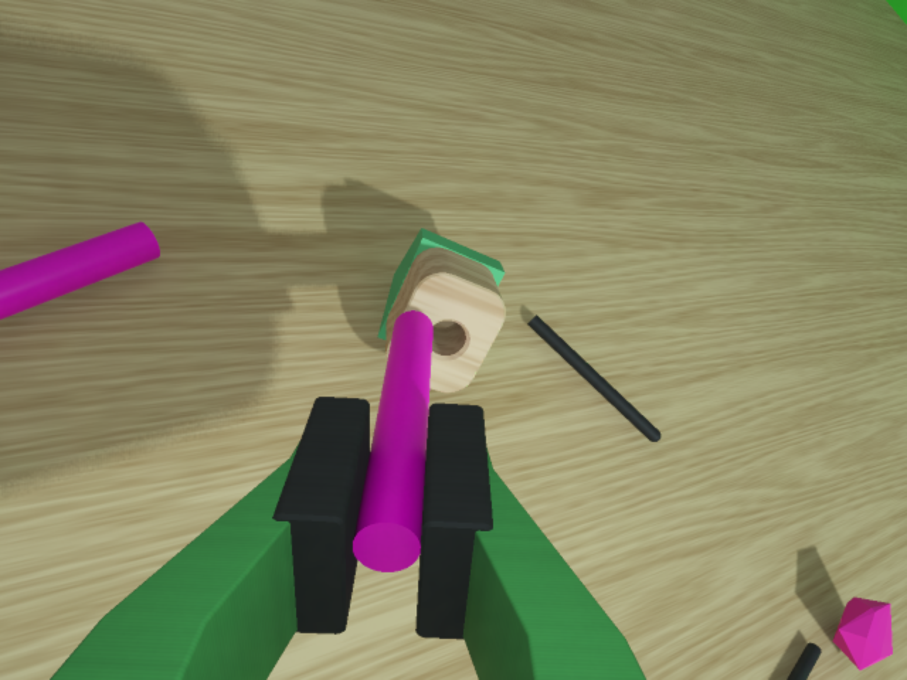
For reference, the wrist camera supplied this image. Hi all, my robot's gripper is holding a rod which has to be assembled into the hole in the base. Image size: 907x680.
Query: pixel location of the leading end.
[413, 328]

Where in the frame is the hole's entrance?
[446, 340]

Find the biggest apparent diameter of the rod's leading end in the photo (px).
39 px

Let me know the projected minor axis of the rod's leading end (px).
35 px

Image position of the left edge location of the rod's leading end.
[394, 330]

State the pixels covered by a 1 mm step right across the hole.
3.8

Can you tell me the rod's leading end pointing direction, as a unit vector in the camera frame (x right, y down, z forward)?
[-0.01, -0.46, 0.89]

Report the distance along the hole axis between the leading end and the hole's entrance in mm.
2.3 mm

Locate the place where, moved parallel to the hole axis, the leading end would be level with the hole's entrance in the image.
[413, 324]

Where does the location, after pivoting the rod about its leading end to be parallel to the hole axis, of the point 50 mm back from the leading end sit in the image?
[421, 447]

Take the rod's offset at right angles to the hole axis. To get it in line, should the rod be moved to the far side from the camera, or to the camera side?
To the far side from the camera, 5.6 mm.

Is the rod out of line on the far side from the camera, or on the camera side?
On the camera side, 5.6 mm.

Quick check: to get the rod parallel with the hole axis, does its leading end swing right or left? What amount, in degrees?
Left, 4.6°

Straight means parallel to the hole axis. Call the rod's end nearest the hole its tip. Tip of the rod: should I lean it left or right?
Left.
